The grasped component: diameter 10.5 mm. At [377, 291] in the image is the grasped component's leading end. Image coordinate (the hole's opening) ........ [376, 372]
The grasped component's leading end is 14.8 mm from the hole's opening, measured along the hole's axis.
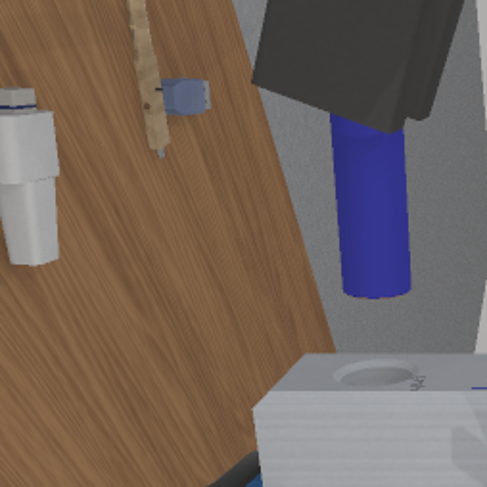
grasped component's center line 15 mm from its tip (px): [371, 195]
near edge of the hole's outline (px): [377, 384]
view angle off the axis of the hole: 71°
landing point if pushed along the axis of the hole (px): [385, 380]
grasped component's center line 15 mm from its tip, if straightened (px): [369, 194]
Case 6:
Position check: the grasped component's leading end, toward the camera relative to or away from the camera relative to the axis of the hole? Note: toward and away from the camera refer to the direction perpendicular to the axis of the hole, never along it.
toward
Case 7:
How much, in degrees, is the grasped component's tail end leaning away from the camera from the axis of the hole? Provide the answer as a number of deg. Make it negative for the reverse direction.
-1
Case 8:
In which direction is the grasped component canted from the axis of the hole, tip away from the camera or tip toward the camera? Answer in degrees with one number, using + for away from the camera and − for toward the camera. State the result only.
1
